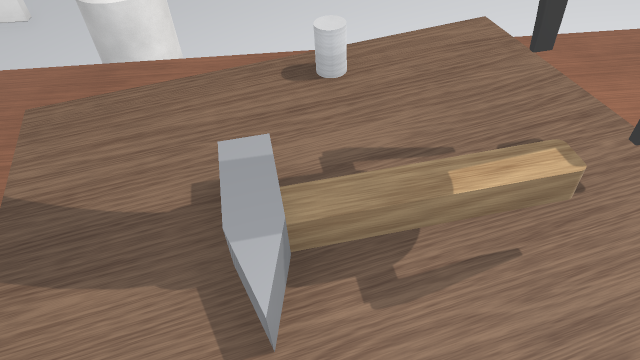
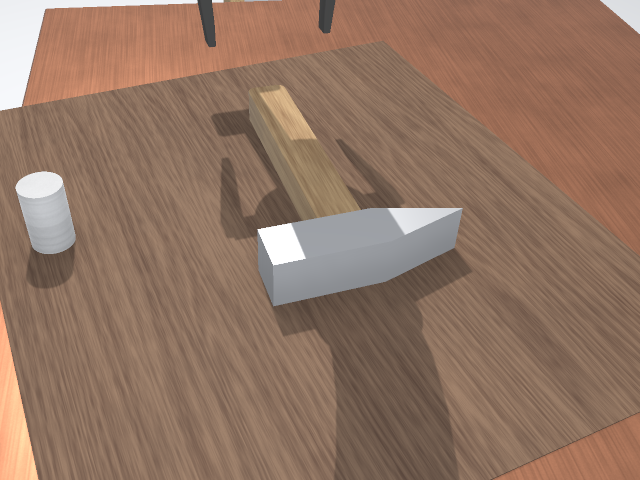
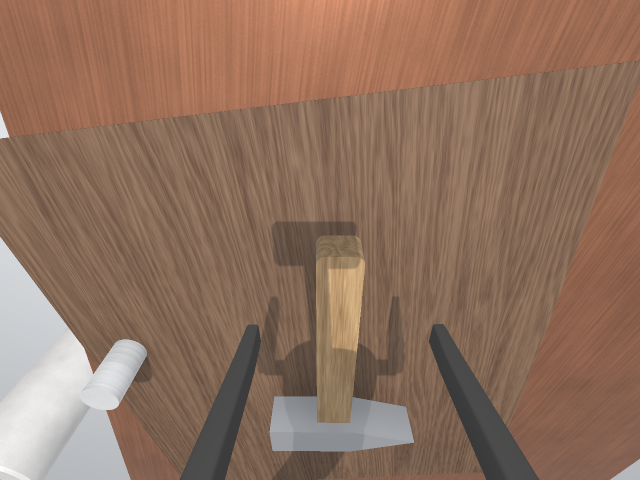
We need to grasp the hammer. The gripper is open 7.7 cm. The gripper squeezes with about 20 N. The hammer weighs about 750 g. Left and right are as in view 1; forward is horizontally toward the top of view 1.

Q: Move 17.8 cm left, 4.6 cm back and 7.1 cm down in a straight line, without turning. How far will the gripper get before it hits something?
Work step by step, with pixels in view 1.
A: Path of the gripper's tip: (585, 88) to (240, 259)
Height above the table: 6.8 cm to -0.3 cm
After 16.1 cm, a finger hits the hammer at (272, 149).
Answer: About 16.1 cm
